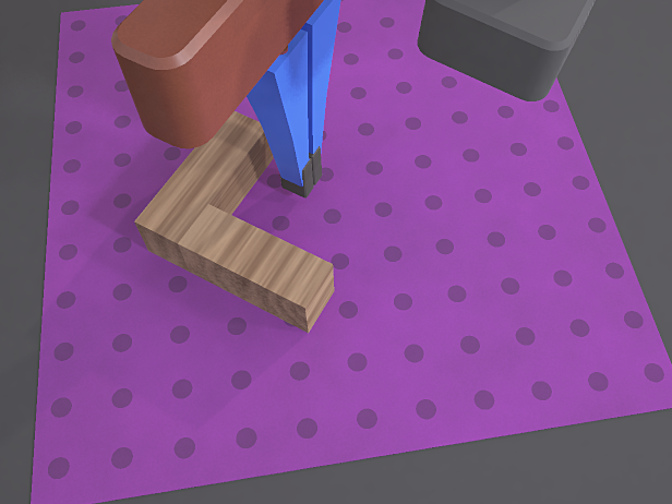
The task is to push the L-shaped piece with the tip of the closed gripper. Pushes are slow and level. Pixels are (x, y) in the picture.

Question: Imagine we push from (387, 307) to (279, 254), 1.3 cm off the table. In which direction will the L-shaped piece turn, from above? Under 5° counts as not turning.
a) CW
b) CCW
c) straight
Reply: c
